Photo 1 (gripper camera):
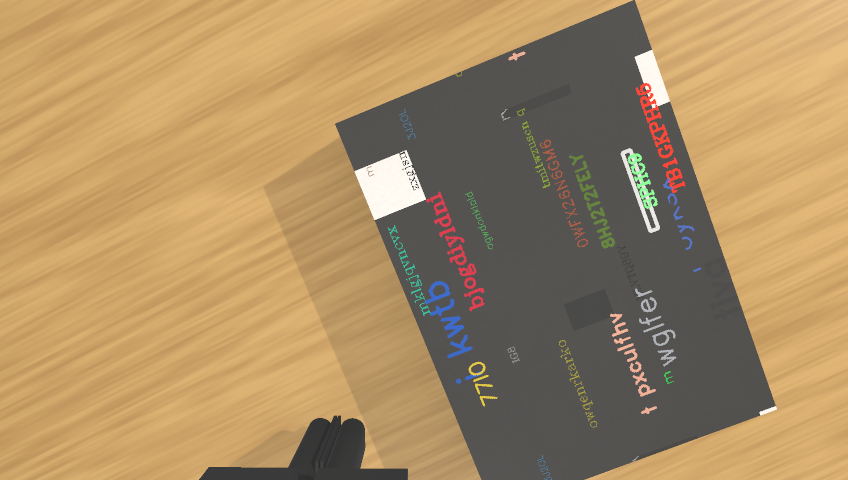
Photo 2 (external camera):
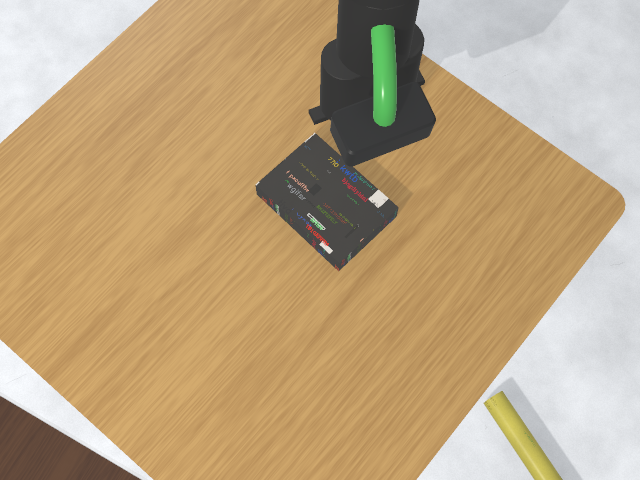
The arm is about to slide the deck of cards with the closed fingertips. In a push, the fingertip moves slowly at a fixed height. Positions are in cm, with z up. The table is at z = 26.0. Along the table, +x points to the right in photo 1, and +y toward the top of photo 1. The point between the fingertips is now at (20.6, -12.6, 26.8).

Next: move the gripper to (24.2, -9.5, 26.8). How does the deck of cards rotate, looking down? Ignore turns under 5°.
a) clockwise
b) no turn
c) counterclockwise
b
